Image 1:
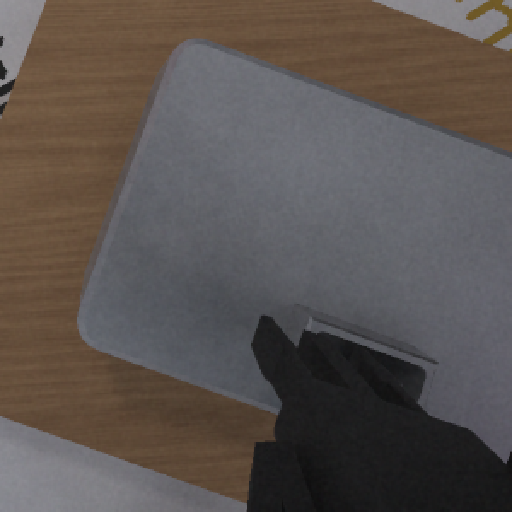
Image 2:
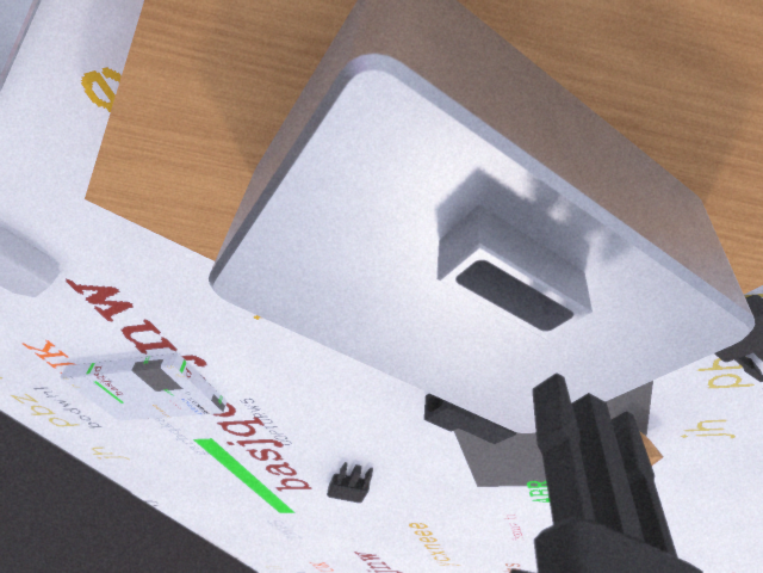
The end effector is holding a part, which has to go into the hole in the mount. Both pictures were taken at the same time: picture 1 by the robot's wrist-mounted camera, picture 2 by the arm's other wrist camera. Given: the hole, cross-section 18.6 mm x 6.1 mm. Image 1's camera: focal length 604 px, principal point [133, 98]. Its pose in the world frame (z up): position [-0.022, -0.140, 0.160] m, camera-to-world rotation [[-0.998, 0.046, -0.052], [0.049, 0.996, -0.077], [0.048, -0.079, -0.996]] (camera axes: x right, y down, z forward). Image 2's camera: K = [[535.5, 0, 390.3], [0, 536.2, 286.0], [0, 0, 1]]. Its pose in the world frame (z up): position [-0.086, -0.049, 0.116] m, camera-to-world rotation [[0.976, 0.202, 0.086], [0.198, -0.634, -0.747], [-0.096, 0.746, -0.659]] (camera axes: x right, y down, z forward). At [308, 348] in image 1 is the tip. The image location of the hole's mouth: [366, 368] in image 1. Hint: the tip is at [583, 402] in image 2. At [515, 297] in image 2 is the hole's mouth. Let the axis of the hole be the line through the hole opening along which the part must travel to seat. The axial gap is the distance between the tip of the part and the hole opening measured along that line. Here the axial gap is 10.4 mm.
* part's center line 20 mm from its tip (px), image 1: [372, 432]
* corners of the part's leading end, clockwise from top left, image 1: [261, 314], [366, 348], [354, 381], [249, 347]
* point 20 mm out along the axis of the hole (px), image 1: [437, 427]
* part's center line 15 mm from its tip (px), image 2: [607, 505]
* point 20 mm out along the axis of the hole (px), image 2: [525, 426]
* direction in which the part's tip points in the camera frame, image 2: [0.07, -0.67, 0.74]
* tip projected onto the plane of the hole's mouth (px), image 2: [574, 342]
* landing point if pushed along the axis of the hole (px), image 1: [285, 325]

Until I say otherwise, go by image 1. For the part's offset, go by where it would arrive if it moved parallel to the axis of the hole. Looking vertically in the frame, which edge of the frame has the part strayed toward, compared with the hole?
The top edge

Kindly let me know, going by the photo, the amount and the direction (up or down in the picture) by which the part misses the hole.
Up, 6.6 mm

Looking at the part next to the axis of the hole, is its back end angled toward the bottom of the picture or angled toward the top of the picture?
down

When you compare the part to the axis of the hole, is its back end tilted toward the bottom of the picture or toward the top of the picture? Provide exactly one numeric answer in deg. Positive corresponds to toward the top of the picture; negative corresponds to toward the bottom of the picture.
-6.3

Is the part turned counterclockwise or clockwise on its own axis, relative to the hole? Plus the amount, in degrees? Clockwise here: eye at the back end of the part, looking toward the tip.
0.9 deg counterclockwise
